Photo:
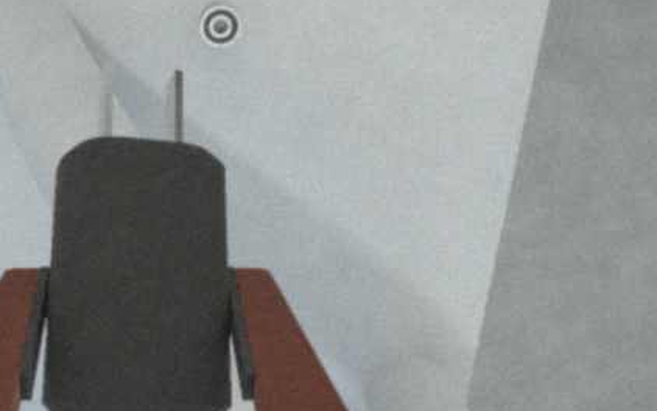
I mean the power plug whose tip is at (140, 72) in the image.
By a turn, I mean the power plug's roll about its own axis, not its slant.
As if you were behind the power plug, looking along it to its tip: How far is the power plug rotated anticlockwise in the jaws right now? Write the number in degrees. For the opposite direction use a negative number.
-13
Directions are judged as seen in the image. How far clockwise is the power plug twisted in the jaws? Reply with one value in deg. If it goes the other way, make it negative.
13
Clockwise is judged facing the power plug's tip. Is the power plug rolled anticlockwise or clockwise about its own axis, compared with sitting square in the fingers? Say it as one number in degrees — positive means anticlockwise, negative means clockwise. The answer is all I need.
13
